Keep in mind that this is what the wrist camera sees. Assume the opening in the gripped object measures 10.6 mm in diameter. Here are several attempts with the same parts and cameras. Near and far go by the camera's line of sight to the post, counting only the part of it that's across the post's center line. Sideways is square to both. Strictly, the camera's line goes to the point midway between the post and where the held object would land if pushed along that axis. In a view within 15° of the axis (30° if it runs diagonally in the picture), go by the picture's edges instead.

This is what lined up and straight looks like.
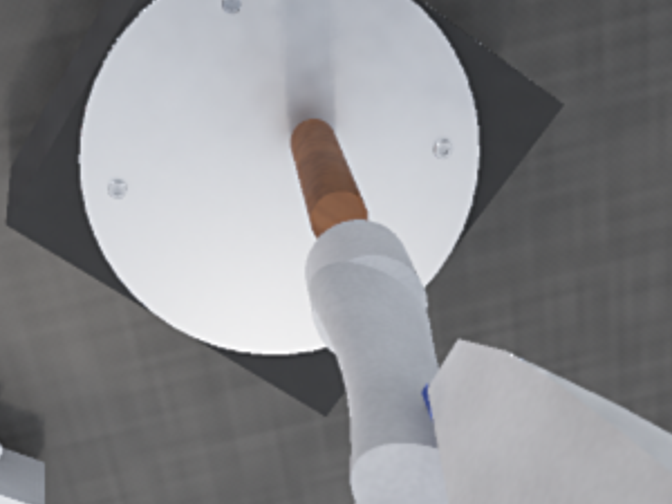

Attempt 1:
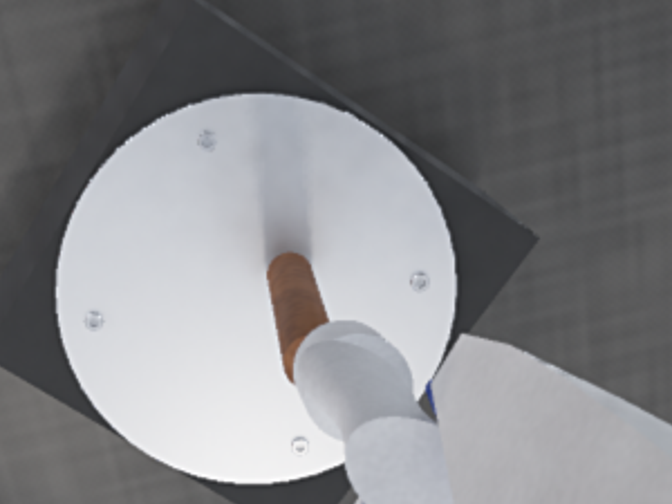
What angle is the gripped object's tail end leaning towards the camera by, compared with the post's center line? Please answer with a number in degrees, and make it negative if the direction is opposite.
+9
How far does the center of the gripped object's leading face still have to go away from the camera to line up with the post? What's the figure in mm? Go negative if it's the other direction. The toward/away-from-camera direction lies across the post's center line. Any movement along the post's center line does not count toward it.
+2.8
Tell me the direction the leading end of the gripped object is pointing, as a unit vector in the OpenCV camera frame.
[-0.01, -0.23, 0.97]

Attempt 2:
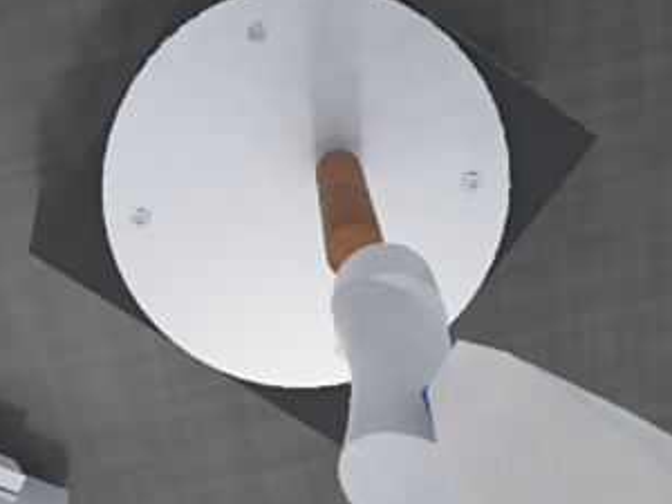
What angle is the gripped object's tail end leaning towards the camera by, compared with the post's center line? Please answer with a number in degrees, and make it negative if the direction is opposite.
+2
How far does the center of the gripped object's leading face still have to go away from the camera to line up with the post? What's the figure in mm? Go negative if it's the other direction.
-1.4
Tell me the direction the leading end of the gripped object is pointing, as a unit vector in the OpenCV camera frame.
[0.08, -0.41, 0.91]

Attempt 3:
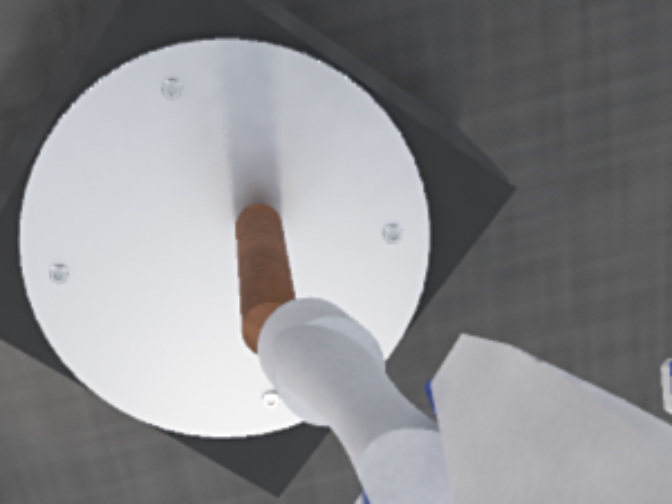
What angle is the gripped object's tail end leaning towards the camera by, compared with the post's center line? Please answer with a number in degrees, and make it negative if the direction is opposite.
+9
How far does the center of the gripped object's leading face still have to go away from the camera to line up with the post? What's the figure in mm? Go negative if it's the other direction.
+1.4
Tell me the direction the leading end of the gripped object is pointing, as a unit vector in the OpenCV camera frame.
[-0.11, -0.29, 0.95]

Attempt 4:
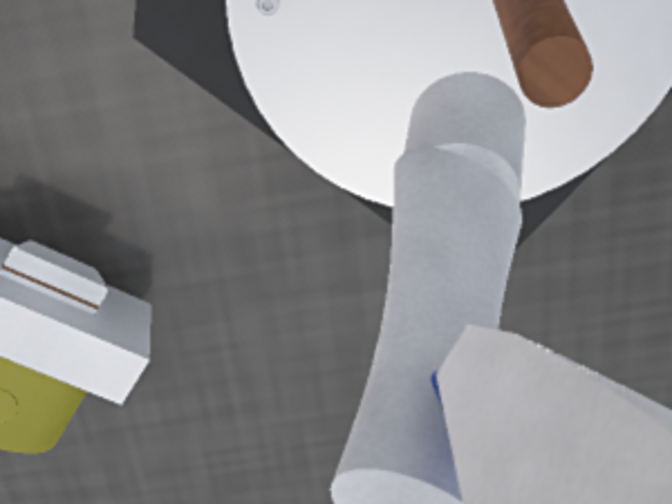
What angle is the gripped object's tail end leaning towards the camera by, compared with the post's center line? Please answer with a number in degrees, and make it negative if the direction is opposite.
-8
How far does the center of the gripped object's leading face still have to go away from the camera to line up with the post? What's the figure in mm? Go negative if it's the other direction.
-0.5
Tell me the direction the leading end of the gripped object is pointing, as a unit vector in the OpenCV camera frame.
[0.21, -0.73, 0.65]

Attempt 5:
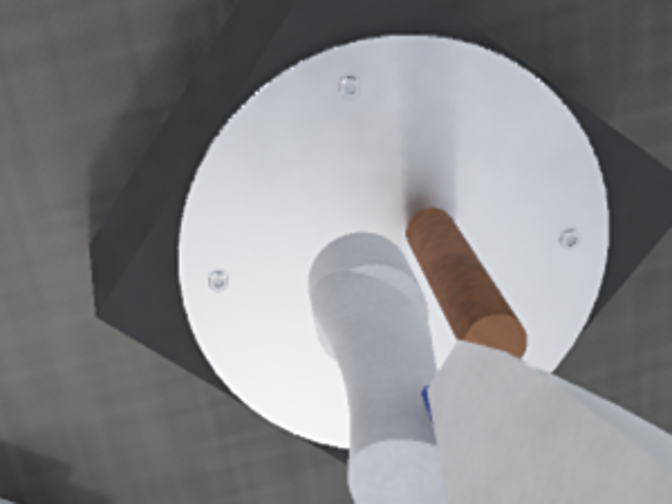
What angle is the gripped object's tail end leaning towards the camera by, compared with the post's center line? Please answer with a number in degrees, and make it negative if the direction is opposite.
+2
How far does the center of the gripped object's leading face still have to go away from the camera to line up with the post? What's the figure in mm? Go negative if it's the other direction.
+19.0
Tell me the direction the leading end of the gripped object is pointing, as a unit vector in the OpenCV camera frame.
[0.01, -0.43, 0.90]

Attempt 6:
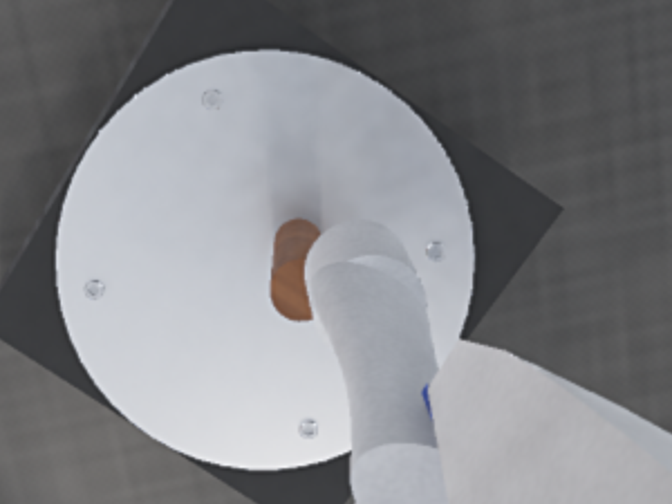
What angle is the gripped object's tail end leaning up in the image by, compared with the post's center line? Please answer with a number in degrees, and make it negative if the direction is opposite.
-10
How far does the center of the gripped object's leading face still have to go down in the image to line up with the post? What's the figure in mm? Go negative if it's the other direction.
+4.3
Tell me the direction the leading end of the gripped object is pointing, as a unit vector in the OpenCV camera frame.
[0.00, -0.46, 0.89]

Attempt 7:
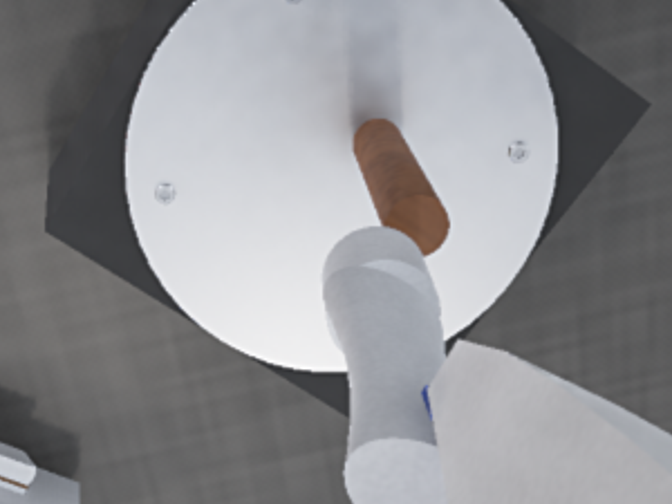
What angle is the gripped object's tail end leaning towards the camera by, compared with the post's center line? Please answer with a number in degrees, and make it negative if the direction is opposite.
+1
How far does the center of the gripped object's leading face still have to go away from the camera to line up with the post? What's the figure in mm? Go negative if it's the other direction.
-2.1
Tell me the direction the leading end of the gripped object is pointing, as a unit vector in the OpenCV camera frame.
[0.05, -0.44, 0.90]
